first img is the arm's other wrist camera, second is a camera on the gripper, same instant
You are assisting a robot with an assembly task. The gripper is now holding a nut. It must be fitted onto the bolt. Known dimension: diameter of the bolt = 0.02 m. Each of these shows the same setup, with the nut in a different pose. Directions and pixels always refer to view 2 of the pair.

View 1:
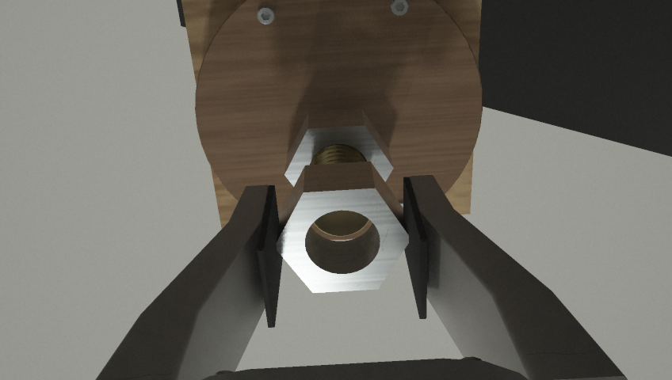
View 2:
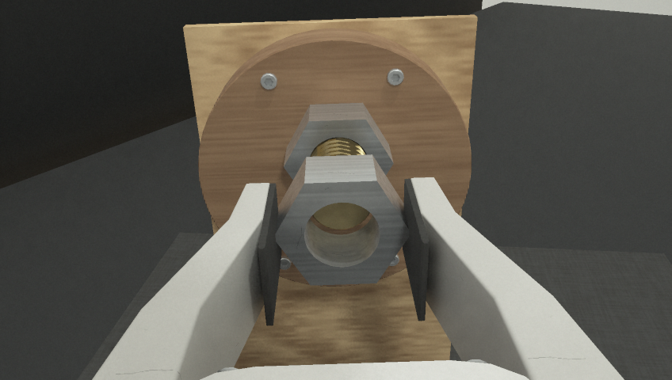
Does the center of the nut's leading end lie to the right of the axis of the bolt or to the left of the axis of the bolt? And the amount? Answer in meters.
0.000 m

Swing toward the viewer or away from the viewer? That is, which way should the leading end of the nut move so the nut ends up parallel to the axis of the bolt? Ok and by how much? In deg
0 degrees

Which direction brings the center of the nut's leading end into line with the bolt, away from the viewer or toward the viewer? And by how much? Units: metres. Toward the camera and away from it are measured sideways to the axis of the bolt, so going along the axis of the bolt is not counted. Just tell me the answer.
0.000 m
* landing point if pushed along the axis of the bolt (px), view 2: x=340, y=203

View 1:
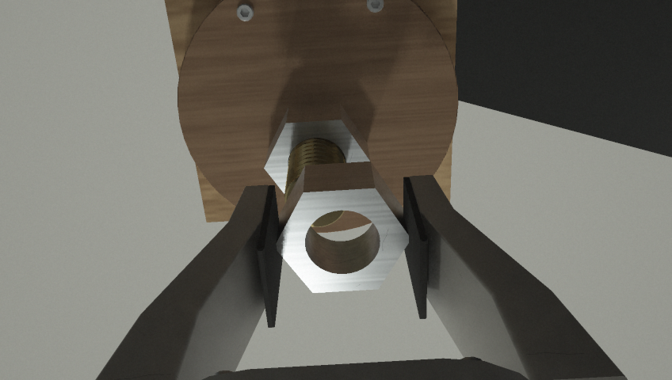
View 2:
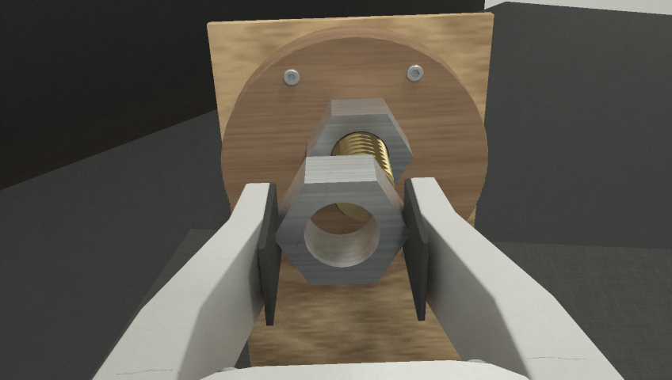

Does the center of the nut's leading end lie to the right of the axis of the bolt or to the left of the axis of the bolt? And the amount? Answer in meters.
0.007 m left

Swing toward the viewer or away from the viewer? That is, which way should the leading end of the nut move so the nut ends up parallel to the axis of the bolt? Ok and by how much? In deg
0 degrees

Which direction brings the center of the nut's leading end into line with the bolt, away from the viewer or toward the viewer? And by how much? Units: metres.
0.001 m away
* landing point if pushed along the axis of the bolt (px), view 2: x=340, y=194

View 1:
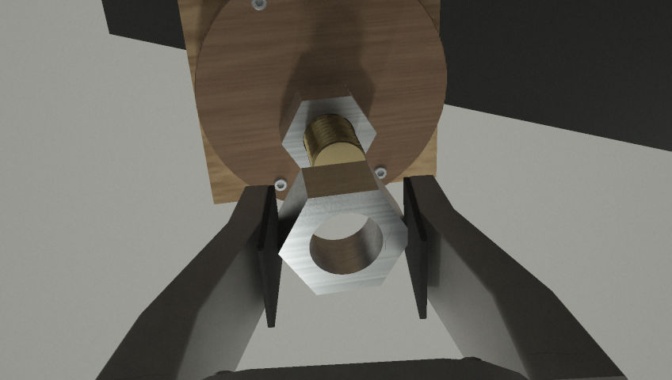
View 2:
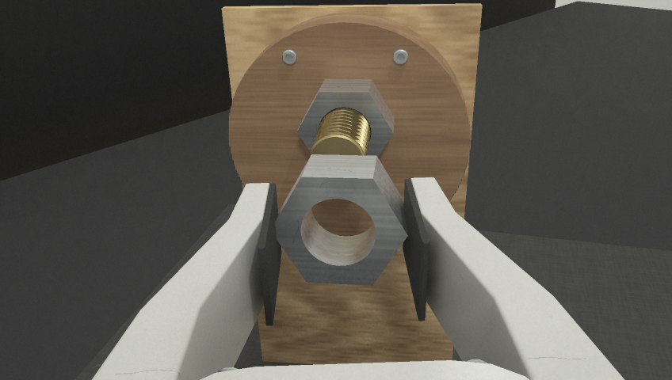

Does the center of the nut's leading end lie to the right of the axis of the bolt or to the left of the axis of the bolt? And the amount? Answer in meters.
0.006 m right

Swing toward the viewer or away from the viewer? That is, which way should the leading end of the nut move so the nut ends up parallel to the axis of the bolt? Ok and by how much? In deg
3 degrees toward

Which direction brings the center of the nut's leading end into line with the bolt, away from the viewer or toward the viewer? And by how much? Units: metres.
0.001 m away
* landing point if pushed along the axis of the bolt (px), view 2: x=354, y=162

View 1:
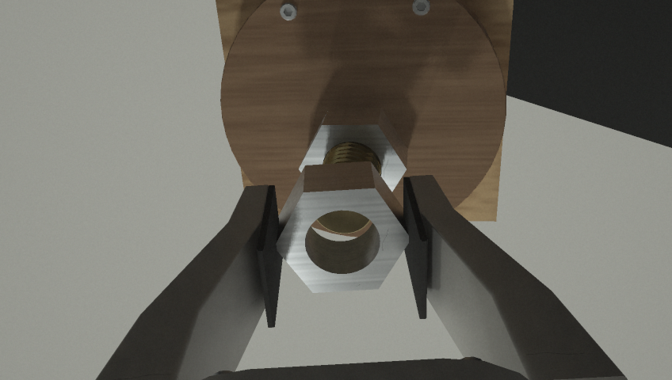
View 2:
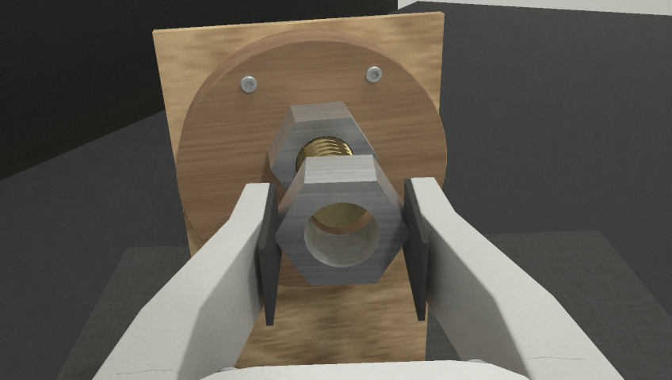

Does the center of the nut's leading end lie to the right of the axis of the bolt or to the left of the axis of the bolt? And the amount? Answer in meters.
0.000 m

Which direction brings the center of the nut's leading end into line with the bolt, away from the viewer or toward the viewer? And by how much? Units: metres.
0.000 m
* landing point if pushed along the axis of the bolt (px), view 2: x=338, y=200
